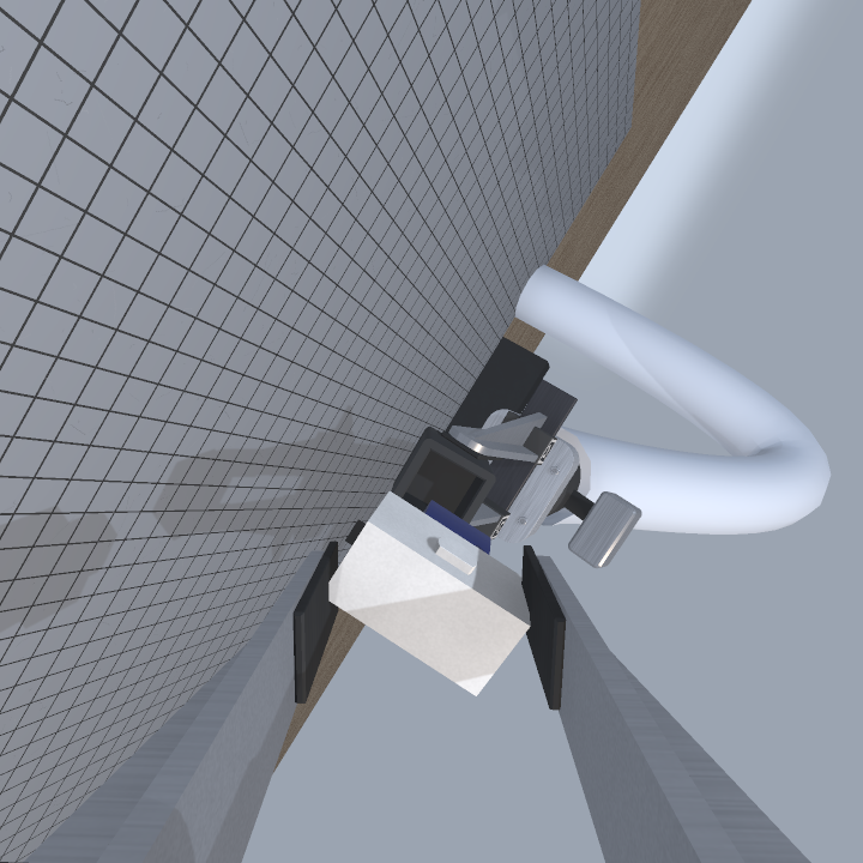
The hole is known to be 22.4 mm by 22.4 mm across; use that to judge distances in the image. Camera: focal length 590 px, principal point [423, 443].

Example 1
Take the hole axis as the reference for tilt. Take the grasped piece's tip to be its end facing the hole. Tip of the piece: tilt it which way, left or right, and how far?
7.3° to the left
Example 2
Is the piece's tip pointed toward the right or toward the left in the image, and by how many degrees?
Toward the right, 7.3°
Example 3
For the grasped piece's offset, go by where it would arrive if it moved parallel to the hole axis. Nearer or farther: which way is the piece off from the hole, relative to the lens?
Farther
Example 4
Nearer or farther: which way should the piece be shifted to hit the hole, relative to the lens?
Nearer
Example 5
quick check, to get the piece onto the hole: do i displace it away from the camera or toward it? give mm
toward the camera, 2.5 mm
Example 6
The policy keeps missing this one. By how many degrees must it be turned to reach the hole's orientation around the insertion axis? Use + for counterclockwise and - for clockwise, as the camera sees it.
2.0°
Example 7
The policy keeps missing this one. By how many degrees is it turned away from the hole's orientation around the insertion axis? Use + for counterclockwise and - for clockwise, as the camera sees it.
-2.0°
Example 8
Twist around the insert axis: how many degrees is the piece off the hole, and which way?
2.0°, clockwise
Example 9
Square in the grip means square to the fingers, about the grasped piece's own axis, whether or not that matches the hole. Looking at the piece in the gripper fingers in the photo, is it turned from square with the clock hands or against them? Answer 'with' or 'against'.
with
